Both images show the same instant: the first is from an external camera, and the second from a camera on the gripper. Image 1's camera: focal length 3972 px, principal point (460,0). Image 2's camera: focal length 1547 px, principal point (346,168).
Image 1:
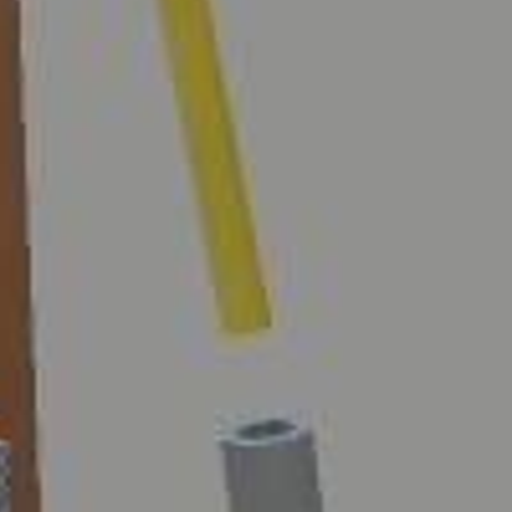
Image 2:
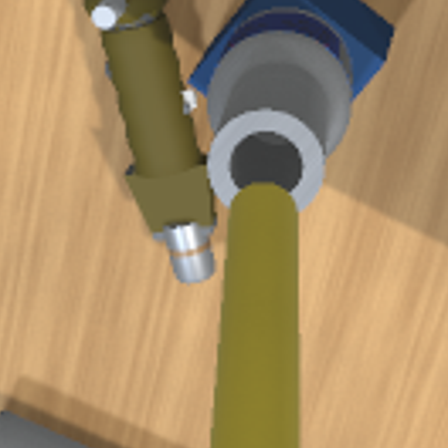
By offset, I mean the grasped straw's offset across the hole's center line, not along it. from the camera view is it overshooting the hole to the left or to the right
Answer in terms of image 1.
to the left

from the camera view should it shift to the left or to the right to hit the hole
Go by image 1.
to the right

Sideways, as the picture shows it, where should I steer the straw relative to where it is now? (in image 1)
Further right

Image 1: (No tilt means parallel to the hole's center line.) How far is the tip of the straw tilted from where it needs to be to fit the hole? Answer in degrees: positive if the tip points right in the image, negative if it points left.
+4°

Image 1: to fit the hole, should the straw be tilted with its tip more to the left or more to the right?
left

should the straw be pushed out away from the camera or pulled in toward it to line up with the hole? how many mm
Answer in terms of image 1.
pulled in toward the camera, 1.2 mm

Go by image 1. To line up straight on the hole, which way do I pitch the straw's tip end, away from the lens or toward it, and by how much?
Away from the lens, 8°

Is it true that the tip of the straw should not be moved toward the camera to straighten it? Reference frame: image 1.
Yes

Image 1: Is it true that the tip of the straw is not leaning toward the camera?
No
